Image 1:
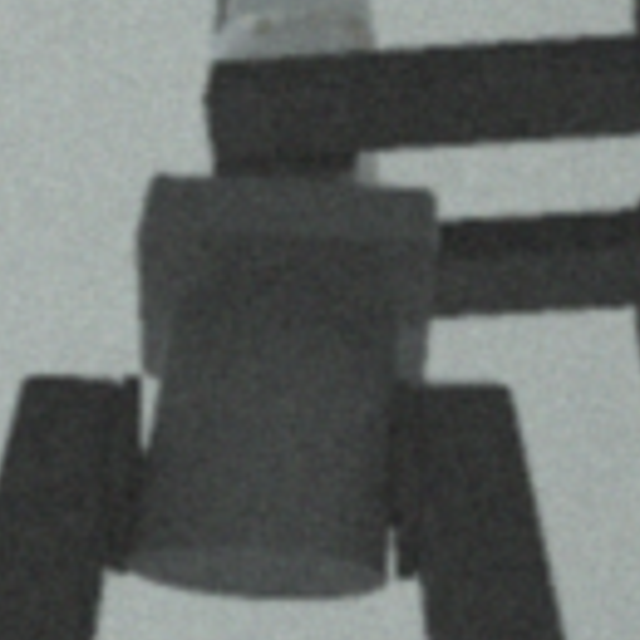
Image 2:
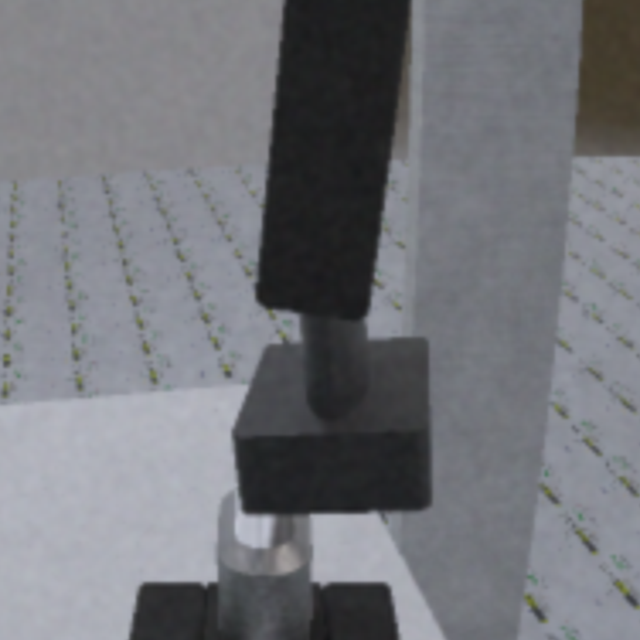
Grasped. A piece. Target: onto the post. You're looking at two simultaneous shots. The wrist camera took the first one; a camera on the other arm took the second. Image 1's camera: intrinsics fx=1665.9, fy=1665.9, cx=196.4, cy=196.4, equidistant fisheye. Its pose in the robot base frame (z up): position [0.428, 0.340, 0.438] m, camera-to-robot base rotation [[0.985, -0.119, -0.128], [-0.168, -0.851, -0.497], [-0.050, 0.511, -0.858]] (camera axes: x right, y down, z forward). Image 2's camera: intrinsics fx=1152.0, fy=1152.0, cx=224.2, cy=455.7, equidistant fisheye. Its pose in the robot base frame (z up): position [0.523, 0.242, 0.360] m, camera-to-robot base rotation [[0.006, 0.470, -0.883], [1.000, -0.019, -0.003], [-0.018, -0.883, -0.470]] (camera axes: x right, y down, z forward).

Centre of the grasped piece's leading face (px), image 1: (290, 256)
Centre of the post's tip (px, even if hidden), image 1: (301, 290)
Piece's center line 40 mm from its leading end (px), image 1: (255, 572)
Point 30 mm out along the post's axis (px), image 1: (307, 480)
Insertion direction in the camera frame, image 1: [0.03, -0.51, 0.86]
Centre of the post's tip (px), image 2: (264, 511)
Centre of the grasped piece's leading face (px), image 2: (344, 456)
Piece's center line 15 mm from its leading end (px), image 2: (333, 321)
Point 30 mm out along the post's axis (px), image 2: (263, 246)
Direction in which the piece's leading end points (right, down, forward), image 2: [0.11, 0.91, 0.40]
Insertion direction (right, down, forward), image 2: [0.02, 0.87, 0.48]
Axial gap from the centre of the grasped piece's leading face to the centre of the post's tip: 0.65 cm
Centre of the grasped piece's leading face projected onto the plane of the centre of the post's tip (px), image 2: (342, 509)
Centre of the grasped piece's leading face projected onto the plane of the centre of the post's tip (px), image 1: (289, 221)
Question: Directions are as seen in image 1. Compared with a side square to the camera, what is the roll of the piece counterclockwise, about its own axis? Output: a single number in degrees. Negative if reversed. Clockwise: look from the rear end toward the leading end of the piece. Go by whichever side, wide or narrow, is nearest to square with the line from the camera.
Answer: +4
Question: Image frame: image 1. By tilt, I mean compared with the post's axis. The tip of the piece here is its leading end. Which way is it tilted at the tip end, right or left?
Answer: right
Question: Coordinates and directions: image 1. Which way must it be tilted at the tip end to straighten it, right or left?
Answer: left
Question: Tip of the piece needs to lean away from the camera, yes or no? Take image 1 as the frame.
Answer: Yes
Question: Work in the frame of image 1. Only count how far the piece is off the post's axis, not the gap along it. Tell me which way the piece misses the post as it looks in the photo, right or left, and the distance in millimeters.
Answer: Left, 1.0 millimeters
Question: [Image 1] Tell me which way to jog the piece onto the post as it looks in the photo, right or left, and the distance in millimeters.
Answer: Right, 1.0 millimeters
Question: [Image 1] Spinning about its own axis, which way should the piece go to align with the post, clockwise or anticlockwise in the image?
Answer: It should go anticlockwise.
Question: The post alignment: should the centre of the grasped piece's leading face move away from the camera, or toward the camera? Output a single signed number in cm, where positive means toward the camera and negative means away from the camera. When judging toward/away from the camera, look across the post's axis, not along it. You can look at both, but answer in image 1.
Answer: -0.84
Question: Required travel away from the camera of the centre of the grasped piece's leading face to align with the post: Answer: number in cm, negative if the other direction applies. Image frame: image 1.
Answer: +0.84
